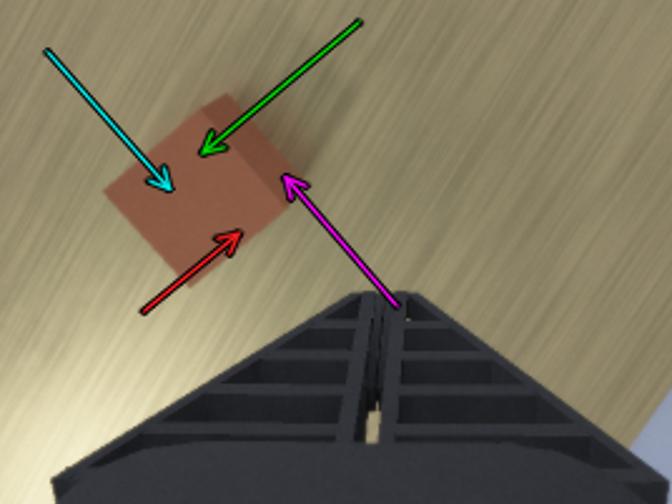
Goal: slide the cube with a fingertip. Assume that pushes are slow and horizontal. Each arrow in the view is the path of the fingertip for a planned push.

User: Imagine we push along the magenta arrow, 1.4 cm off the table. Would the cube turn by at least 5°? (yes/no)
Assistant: yes
